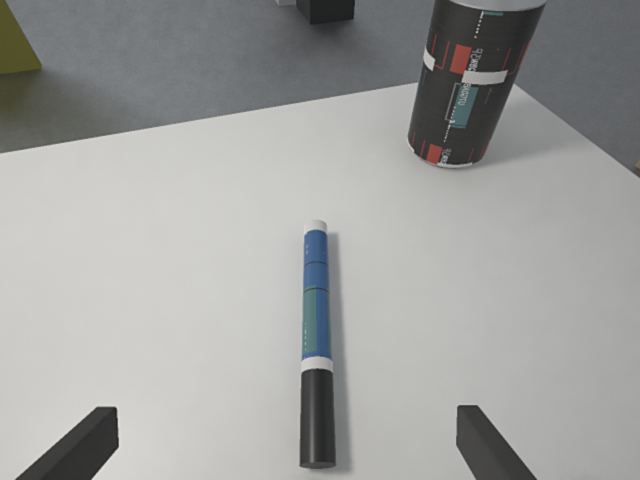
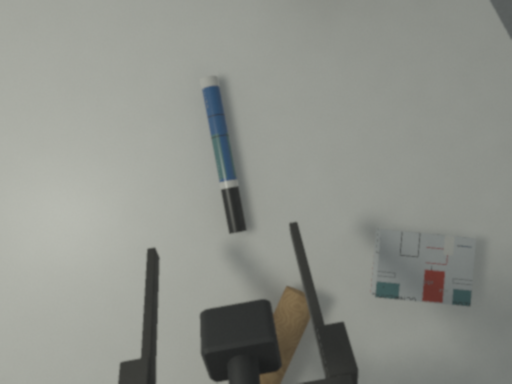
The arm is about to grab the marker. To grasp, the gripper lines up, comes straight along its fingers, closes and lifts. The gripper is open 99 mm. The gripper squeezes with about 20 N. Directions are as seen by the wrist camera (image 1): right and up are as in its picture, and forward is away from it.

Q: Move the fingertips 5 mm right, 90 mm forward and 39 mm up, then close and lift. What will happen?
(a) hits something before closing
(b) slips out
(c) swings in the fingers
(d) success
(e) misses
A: e
